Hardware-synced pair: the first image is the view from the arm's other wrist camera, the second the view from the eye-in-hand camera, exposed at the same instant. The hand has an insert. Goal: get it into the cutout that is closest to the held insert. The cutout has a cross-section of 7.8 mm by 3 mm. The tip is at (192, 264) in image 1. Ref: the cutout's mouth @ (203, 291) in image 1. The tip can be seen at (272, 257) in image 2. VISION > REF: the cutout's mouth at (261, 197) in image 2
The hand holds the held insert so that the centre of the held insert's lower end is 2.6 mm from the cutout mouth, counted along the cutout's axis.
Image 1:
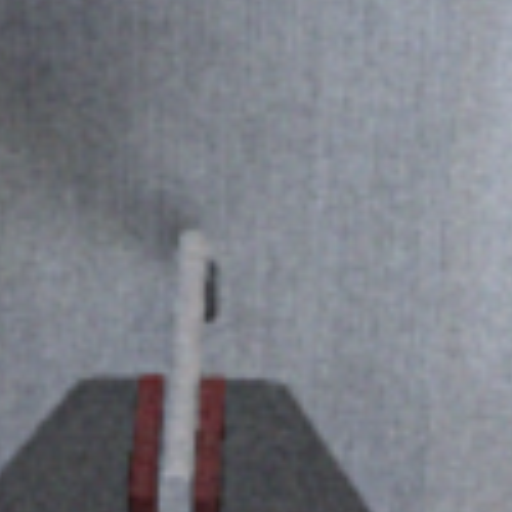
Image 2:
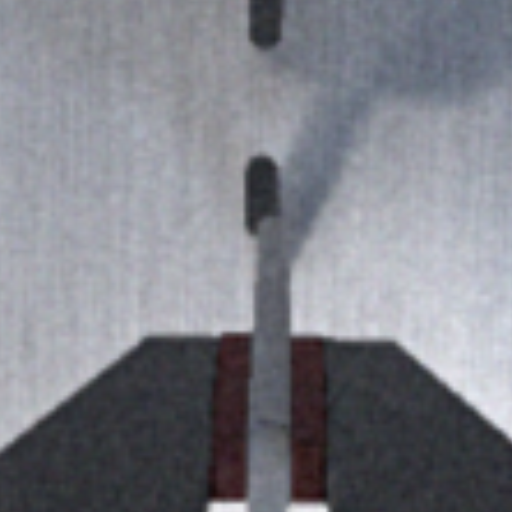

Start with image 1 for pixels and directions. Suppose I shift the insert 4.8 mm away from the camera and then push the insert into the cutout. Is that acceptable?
Not yet. Swing the insert's rear end 10 degrees right and 4 degrees away from the camera, pivoting on its tip. Then make that move, and push it straight in.
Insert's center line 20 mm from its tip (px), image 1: (185, 363)
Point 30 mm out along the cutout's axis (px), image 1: (256, 448)
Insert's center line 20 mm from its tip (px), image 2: (271, 339)
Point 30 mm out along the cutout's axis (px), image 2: (180, 306)
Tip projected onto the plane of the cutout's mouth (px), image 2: (278, 248)
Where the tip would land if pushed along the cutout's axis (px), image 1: (188, 252)
